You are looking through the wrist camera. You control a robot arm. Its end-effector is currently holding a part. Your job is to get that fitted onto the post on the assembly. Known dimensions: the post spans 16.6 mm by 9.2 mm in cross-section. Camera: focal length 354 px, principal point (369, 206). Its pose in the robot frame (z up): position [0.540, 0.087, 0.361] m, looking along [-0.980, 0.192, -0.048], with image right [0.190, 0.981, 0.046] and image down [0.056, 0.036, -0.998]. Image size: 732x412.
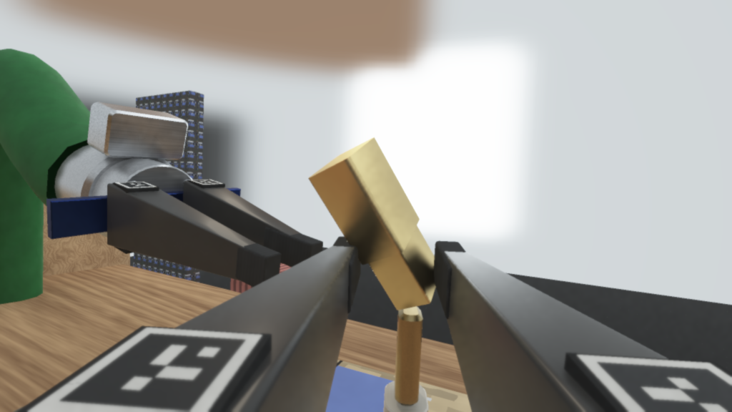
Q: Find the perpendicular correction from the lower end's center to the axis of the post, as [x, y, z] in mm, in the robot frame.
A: [3.0, -4.7, 0.0]
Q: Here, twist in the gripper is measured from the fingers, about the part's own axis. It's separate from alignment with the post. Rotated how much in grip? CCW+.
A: -19.5°
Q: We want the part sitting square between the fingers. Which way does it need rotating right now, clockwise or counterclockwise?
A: It needs rotating counterclockwise, by 19.5°.
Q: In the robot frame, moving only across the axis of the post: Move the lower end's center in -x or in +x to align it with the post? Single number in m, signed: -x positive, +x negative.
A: -0.003
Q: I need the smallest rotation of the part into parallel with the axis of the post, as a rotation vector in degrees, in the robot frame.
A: [-34, -5, 0]
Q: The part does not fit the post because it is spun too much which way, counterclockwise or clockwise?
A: clockwise
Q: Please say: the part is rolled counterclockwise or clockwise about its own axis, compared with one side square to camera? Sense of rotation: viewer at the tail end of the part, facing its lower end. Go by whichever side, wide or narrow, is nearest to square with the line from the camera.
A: clockwise
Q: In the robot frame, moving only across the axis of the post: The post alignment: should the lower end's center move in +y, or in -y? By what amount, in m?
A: -y, 0.005 m
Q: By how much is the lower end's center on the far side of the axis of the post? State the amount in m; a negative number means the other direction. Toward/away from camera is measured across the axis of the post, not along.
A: 0.004
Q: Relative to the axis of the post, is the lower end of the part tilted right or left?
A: right
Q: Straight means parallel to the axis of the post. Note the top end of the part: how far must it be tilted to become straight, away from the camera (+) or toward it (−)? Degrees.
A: 17.8°
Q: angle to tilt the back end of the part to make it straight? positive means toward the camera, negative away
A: -17.8°
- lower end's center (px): (420, 288)
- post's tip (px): (410, 309)
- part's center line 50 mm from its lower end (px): (358, 183)
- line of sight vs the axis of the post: 71.5°
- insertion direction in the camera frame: [-0.05, 1.00, 0.05]
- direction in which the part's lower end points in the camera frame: [0.49, 0.84, 0.23]
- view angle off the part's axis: 61.4°
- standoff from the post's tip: 0.007 m
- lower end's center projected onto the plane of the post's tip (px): (419, 306)
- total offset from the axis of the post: 0.006 m
